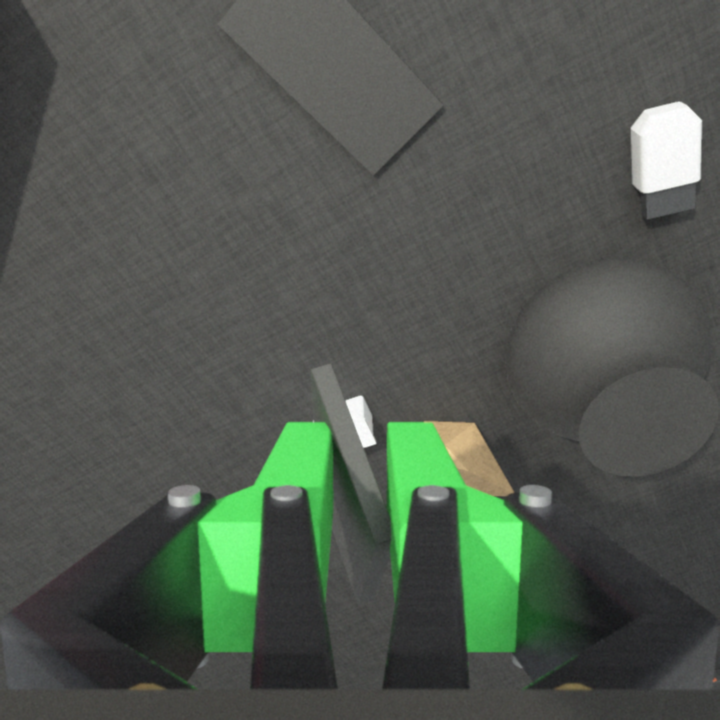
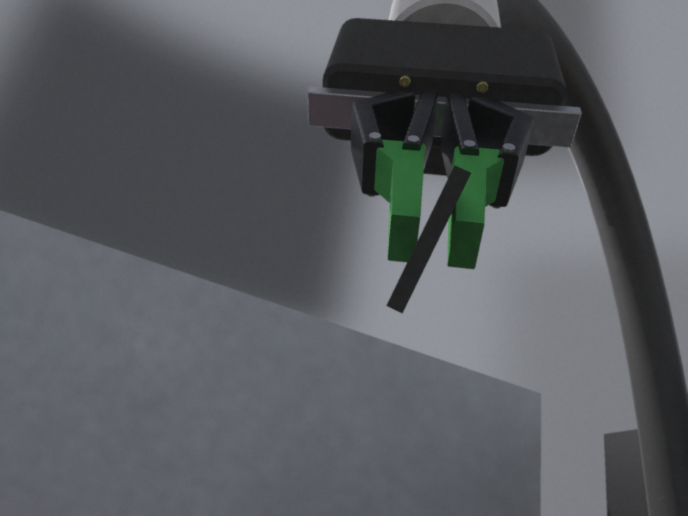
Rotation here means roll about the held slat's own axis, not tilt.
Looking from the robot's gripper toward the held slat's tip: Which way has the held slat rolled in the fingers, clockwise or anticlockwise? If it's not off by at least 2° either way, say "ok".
Anticlockwise
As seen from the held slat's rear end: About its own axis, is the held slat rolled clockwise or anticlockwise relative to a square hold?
Anticlockwise
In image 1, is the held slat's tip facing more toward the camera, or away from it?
Away
